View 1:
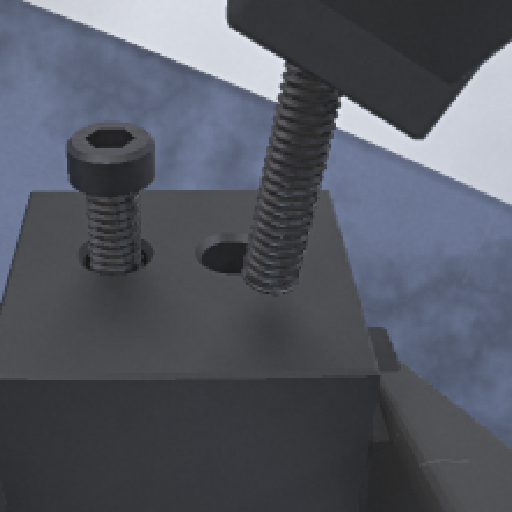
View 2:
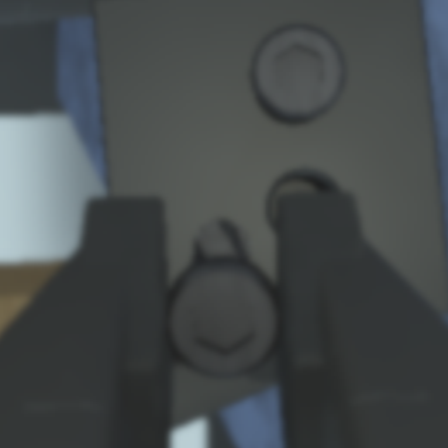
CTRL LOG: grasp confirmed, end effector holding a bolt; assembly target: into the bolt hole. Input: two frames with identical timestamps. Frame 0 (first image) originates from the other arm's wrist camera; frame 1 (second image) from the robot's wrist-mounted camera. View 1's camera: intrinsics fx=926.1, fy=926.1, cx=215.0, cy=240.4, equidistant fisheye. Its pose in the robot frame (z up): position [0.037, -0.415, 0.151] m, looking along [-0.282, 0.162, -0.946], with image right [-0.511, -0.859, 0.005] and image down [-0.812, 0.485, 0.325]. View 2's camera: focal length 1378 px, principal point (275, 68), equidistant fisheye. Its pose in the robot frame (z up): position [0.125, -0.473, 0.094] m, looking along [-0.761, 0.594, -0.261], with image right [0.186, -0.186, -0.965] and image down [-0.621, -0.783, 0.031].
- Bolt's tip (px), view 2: (221, 246)
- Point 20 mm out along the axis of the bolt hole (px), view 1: (237, 87)
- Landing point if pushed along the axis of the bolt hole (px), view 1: (267, 300)

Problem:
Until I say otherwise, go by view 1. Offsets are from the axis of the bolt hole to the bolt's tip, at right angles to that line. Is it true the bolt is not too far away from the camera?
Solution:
Yes

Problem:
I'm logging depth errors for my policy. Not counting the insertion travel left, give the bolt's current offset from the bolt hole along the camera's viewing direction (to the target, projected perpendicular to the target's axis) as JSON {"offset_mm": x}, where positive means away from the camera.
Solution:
{"offset_mm": -8.8}
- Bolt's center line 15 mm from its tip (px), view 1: (298, 148)
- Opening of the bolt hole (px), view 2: (305, 207)
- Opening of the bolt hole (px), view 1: (233, 252)

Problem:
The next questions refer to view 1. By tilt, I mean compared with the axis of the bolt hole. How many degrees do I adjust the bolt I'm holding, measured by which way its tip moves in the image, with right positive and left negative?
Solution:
8°

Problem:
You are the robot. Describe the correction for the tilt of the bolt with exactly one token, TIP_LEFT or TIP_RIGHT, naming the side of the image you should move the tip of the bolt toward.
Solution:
TIP_RIGHT
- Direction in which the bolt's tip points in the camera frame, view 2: [-0.04, -0.03, 1.00]
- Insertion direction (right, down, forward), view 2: [-0.02, 0.11, 0.99]
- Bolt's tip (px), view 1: (269, 279)
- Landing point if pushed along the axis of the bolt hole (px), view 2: (221, 245)
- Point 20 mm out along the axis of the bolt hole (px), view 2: (315, 206)

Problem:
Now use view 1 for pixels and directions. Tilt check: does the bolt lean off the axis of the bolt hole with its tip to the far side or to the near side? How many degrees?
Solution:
1° to the near side
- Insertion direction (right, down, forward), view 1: [-0.01, 0.84, 0.54]

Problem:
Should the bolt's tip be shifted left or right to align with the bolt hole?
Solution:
Left

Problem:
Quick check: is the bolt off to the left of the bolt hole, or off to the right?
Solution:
It's off to the right.
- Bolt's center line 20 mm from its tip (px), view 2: (222, 281)

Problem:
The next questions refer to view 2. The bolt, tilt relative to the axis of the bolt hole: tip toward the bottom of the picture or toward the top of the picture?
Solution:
Up

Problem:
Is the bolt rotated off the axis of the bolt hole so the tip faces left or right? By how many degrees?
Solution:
1° left
